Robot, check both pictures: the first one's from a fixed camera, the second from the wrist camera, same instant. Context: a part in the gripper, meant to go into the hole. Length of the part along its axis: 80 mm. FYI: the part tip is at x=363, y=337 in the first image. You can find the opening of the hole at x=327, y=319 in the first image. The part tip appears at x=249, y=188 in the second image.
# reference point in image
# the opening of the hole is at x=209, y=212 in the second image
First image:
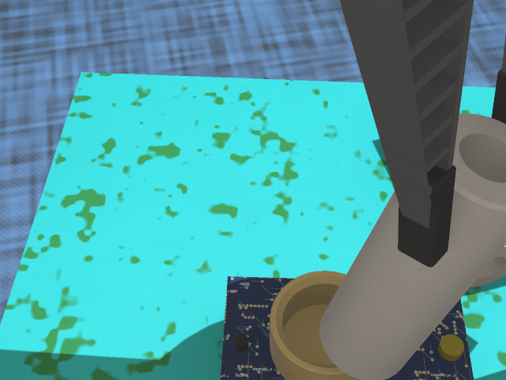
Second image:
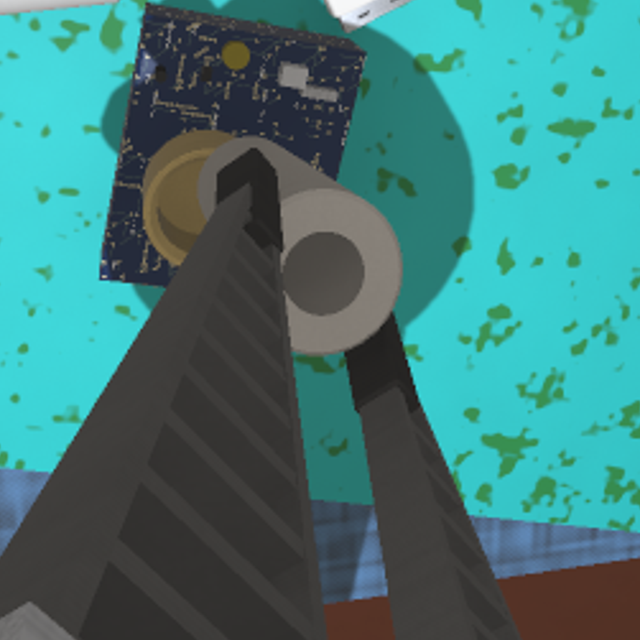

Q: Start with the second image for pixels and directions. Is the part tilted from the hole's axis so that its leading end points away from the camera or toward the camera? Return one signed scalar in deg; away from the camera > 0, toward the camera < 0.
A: 12
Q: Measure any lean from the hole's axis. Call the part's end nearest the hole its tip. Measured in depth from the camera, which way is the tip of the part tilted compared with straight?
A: Away from the camera
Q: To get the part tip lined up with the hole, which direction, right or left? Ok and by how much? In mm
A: Left, 11.7 mm
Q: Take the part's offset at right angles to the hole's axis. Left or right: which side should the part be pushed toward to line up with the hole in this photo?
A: left
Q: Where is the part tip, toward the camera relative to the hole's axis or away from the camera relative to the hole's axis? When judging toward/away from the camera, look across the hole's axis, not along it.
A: Toward
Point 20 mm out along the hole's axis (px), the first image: x=332, y=285
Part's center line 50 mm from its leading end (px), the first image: x=432, y=239
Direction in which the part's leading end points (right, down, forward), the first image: [-0.21, 0.62, 0.75]
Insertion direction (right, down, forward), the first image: [0.01, 0.62, 0.78]
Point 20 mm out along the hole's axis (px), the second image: x=216, y=246
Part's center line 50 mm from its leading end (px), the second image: x=287, y=231
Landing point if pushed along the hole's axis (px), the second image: x=246, y=181
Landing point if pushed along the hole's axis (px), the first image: x=362, y=344
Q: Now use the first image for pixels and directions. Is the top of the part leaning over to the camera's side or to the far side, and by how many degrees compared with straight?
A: To the far side, 4 degrees.
